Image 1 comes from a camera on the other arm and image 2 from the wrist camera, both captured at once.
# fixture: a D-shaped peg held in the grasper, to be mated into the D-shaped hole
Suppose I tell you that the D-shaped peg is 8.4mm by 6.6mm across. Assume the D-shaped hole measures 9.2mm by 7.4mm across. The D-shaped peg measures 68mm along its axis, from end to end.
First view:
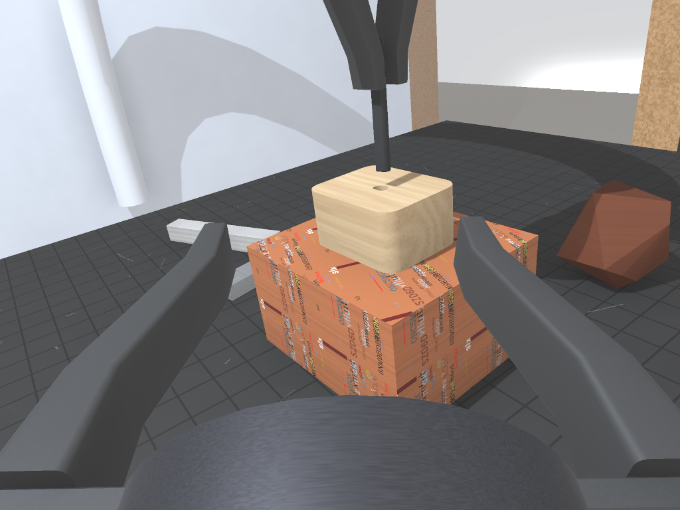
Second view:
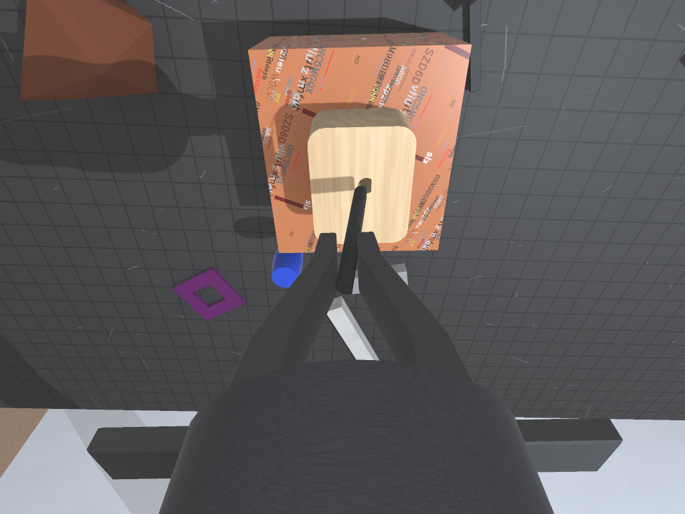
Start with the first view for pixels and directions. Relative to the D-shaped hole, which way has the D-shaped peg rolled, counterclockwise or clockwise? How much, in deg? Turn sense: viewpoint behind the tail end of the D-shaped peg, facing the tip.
0°

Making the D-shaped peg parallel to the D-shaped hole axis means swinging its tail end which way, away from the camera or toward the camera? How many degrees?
Toward, 11°

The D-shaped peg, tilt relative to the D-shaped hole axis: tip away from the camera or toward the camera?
Toward

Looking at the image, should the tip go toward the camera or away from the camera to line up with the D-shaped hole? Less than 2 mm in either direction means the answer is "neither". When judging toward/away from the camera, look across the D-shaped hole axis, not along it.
neither

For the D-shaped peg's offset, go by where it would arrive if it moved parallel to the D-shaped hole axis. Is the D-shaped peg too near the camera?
No

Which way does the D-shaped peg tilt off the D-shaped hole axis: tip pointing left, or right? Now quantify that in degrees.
Left, 1°
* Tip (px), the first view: x=383, y=171
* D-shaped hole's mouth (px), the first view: x=380, y=188
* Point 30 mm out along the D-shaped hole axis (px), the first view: x=375, y=135
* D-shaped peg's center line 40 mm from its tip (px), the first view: x=378, y=96
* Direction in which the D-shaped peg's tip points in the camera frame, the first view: [0.09, 0.96, 0.27]
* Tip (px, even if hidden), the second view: x=362, y=191
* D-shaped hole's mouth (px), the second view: x=366, y=185
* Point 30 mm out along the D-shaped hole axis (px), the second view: x=369, y=212
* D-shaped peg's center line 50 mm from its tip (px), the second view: x=351, y=257
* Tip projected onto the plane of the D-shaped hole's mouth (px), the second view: x=361, y=184
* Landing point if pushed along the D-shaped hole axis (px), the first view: x=384, y=187

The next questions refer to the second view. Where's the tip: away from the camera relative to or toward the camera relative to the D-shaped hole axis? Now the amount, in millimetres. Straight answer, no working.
Toward, 1.2 mm
